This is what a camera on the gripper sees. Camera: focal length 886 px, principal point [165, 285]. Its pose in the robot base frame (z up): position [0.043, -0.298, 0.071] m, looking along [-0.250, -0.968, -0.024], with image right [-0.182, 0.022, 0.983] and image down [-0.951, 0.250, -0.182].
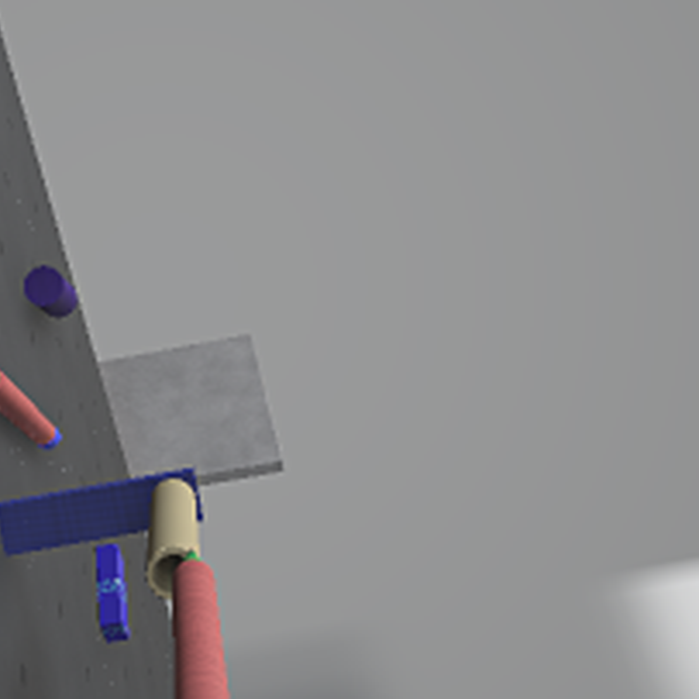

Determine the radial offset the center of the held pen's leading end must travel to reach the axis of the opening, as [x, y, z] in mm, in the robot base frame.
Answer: [-6.5, 1.1, -5.6]
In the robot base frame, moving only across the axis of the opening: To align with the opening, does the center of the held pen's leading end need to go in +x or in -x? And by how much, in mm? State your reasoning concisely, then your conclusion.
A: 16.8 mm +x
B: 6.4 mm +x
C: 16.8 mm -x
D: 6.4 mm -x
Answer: Move right ≈ -4.5 mm, along [-0.15, 0.03, 0.99]
Move away from the camera ≈ 7.3 mm, along [-0.97, 0.16, -0.16]
x: -4.5 × -0.15 + 7.3 × -0.97 = -6.4 mm
So: D
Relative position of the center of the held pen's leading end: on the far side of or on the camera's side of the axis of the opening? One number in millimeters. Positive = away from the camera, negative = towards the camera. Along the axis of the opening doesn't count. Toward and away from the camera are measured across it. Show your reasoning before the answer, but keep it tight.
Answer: Leading end at [191, 550], opening at [173, 574]
Gap along the axis ≈ 3.8 mm
Pushed straight in, it lands at [190, 545]
Its miss has a component of 28.7 px towards the camera
Scale that way ≈ 3.91 px/mm
Offset = 28.7 / 3.91 = 7.3 mm
So: -7.3
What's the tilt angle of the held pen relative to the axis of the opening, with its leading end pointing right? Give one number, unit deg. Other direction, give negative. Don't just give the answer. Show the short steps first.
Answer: Leading end at [191, 550]
50 mm back along its center line: [199, 664]
If it were straight, that would be at [196, 654]
The difference has a component of 2.1 px right
At about 5.35 px/mm, that's 2.1 / 5.35 = 0.4 mm
Its tail end leans asin(0.4 / 50) = 0° that way
So: 0
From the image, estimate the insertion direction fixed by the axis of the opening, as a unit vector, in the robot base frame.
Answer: [-0.16, -0.99, 0.00]
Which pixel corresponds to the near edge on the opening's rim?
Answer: [172, 554]
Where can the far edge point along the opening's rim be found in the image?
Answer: [173, 594]
